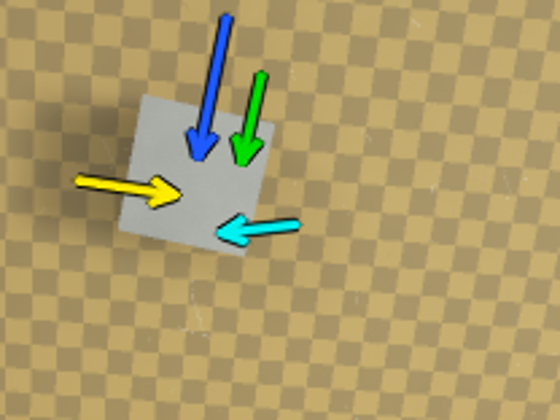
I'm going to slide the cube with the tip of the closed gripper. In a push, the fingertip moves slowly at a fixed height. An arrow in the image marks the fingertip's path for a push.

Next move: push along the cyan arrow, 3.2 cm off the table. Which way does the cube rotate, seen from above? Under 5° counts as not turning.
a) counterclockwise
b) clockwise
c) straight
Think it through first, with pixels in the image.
The push goes from (295, 224) to (221, 233).
In the image, it goes mostly left.
The center of mass is at (193, 175).
The push's line passes below the center of mass.
Pushing left, below the center of mass, turns it clockwise.
Answer: b
